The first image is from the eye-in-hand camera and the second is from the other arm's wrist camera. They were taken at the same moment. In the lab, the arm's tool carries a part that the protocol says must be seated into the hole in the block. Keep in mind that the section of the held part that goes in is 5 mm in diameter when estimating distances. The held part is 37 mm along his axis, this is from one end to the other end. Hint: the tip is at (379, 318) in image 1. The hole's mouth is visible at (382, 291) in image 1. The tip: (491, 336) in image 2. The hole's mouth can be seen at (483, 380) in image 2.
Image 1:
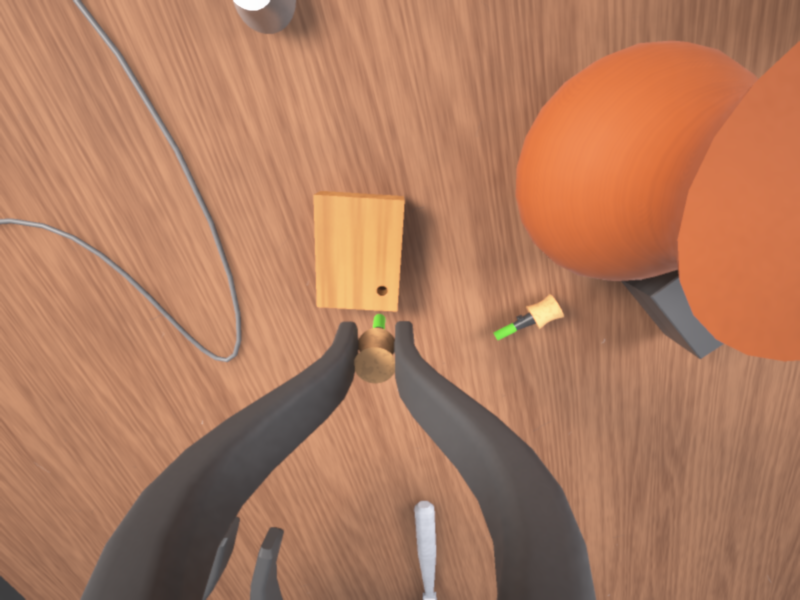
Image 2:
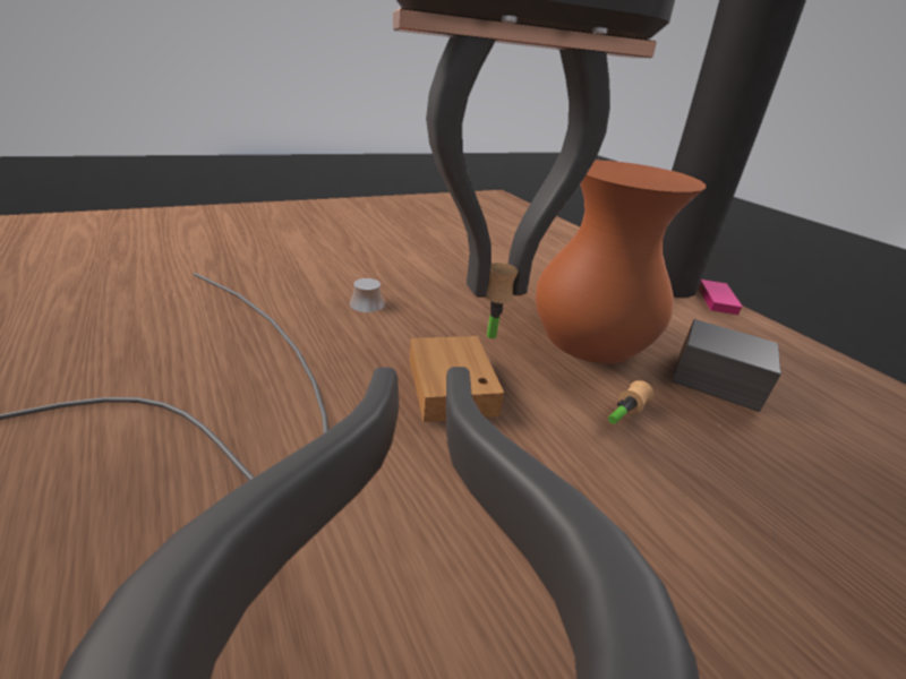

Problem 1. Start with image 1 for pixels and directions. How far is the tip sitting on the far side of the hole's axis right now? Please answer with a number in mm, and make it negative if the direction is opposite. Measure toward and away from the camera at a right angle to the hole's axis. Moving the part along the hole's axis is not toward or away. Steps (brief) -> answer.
Image 1: tip at (379, 318), hole at (382, 291)
Image 2: tip at (491, 336), hole at (483, 380)
Let g be the gap along the axis, d the offset away from image 1's camera, and s the offset to the right in image 1
s ≈ 0.2 mm
In image 1 it looks 12.2 mm out along the axis: 0.37 g + 0.93 d = 12.2
In image 2 it looks 22.8 mm out along the axis: 0.81 g - 0.56 d + 0.17 s = 22.8
Solving: g = 29.2 mm, d = 1.5 mm
=> 1.5
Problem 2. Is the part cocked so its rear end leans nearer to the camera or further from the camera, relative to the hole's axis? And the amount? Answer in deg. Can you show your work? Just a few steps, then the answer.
If it were straight, the part would be seen about 26° from end-on
It's seen about 26° from end-on
Its rear end leans 26 - 26 = 0°
=> 0°
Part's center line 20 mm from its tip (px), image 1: (377, 341)
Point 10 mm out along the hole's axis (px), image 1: (381, 298)
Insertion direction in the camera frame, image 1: [-0.01, -0.39, 0.92]
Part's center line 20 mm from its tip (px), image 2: (497, 301)
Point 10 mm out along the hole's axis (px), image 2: (485, 365)
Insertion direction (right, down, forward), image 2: [-0.09, 0.85, 0.52]
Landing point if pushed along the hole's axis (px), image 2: (484, 382)
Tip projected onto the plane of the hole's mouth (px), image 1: (382, 293)
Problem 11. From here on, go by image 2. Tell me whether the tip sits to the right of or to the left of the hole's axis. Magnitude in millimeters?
0.6 mm right
